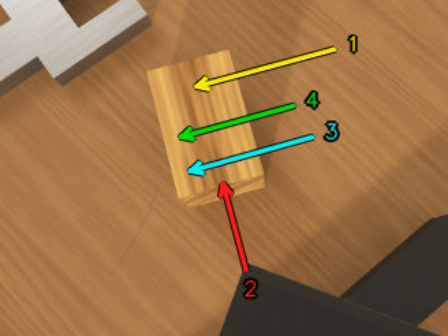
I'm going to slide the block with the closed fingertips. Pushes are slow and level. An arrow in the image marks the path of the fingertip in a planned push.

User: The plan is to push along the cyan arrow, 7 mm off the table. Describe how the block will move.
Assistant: It slides, and turns clockwise by about 35° (seen from above).
